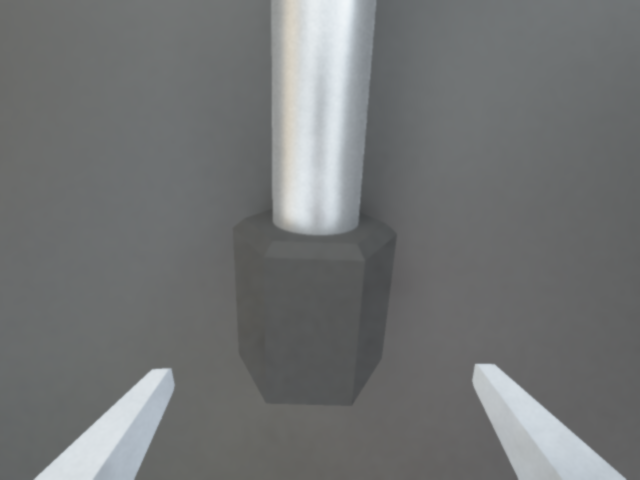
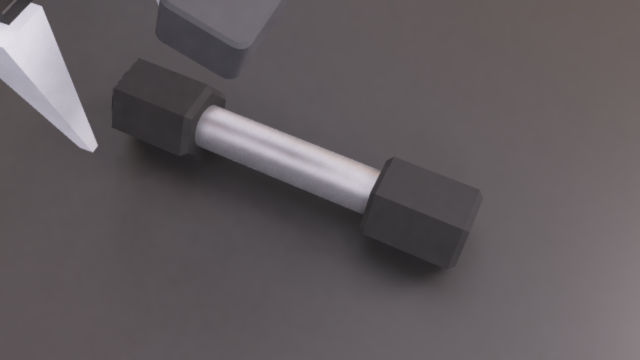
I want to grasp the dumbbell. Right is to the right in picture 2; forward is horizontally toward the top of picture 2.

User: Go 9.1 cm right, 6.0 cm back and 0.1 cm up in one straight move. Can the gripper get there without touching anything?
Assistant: Yes
